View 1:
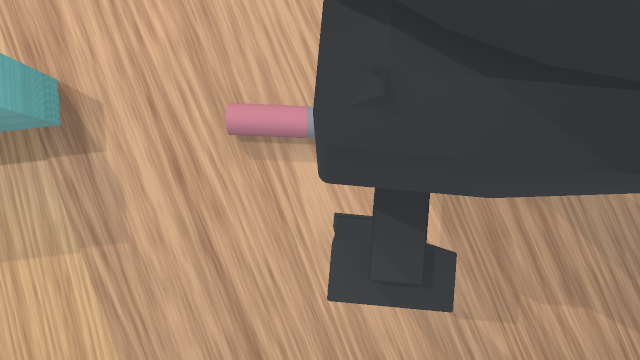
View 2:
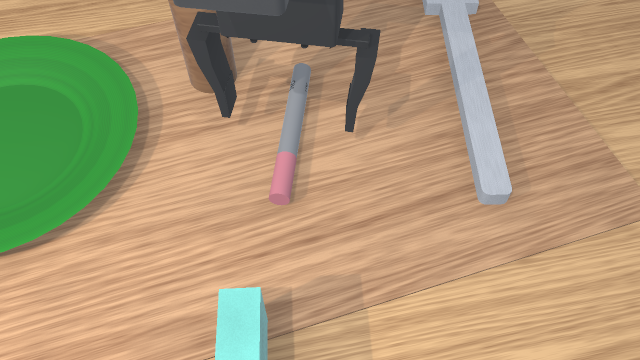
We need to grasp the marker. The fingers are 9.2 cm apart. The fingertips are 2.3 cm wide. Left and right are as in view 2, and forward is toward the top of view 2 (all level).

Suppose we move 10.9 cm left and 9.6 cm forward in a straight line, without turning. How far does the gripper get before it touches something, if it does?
About 5.1 cm
